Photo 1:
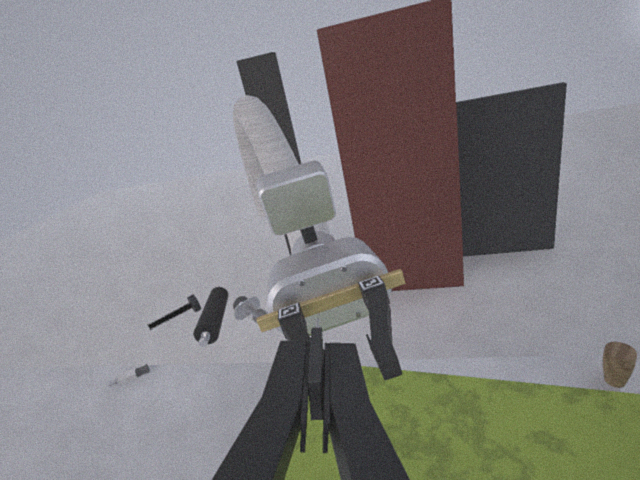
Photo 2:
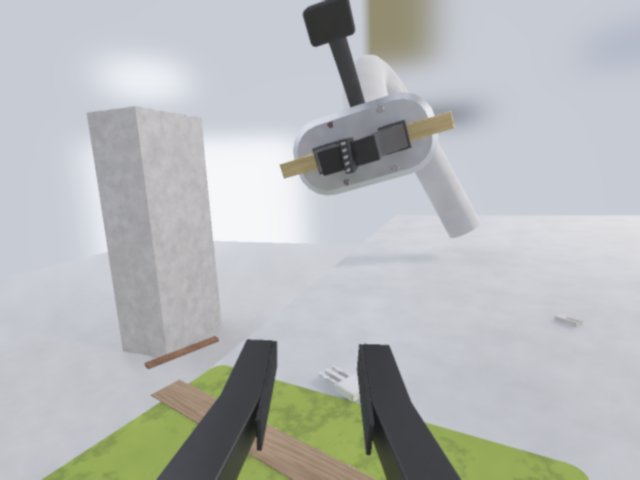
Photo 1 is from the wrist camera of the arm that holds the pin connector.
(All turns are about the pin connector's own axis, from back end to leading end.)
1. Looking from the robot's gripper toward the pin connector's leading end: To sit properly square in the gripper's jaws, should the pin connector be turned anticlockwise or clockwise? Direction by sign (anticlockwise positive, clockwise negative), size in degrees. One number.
-4.7

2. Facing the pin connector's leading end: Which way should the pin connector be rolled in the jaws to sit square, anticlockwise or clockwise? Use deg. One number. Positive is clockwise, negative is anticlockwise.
-4.7

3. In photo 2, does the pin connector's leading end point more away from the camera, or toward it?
Toward
